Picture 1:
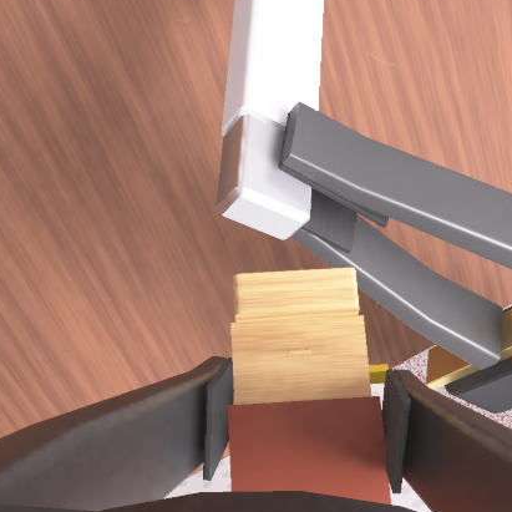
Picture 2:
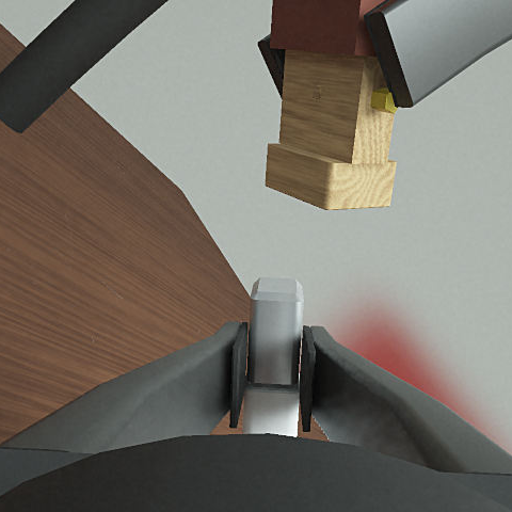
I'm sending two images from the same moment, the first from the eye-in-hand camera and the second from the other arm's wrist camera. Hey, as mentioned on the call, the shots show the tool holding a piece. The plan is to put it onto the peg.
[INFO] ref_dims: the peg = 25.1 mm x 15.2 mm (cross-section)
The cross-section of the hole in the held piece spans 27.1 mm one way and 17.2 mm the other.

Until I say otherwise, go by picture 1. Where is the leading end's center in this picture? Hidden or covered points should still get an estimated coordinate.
(294, 289)
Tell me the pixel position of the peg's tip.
(262, 219)
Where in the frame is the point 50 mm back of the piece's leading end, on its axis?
(307, 469)
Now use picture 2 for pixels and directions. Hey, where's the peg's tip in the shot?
(277, 284)
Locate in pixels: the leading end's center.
(325, 195)
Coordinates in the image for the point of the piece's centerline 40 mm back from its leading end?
(342, 31)
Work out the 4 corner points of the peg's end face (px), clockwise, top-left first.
(260, 277), (296, 279), (297, 293), (257, 291)
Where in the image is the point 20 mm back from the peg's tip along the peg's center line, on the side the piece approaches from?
(281, 215)
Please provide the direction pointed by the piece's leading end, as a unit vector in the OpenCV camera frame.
[-0.08, 0.89, 0.45]
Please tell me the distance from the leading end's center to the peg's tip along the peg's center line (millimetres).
26.5 mm
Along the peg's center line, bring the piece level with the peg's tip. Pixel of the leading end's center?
(318, 290)
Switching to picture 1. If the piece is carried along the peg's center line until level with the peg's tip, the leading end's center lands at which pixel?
(299, 206)
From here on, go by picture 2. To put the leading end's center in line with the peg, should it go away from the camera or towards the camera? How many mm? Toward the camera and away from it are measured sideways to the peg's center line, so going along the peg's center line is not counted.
Away, 4.7 mm
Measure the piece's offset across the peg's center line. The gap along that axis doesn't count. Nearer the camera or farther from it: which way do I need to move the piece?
Farther from it.
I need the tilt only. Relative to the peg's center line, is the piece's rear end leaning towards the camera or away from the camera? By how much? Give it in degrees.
Towards, 7 deg
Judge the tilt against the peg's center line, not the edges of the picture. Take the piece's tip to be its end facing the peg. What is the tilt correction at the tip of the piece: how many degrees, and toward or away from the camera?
7° toward the camera
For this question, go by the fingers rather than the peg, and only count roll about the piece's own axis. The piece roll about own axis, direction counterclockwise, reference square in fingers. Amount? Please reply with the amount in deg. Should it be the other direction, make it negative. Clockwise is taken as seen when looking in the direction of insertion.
0
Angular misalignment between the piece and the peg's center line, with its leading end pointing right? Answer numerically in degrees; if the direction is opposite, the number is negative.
-2
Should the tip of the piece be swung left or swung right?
It should be swung right.
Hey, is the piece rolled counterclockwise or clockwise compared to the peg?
Counterclockwise
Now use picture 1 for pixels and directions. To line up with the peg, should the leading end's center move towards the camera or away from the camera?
Away
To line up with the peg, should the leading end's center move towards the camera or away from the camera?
Away
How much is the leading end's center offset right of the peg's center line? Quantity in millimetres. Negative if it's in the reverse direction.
10.1
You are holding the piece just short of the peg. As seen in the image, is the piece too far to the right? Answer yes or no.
Yes
